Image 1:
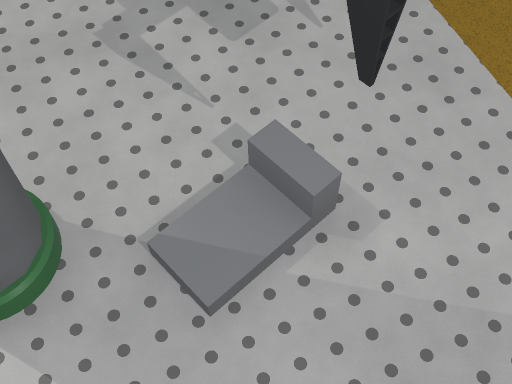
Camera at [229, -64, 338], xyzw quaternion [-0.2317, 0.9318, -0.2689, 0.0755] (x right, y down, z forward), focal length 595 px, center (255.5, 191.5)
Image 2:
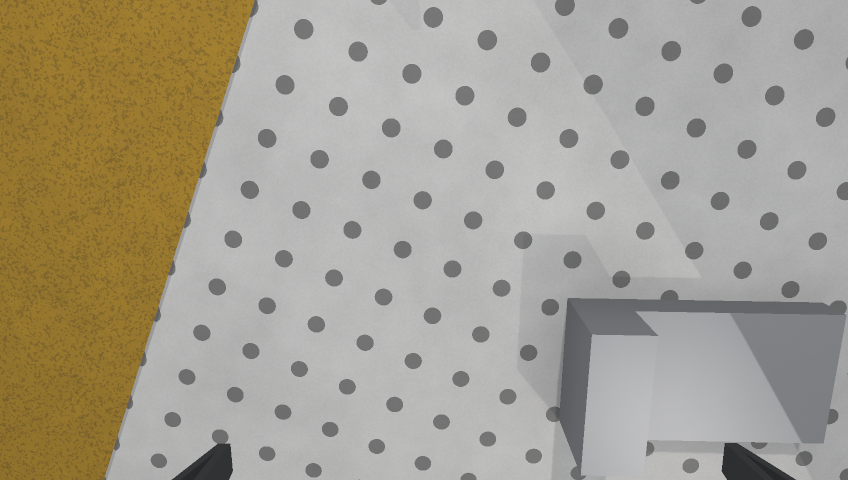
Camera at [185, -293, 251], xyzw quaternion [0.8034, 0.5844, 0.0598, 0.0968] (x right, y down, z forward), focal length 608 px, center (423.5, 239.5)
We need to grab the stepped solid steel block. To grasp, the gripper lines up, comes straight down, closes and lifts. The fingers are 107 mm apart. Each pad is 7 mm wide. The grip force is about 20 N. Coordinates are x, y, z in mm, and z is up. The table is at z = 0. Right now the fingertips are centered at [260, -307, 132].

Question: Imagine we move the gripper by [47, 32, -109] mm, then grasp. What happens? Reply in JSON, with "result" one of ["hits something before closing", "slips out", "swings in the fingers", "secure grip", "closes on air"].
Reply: {"result": "secure grip"}
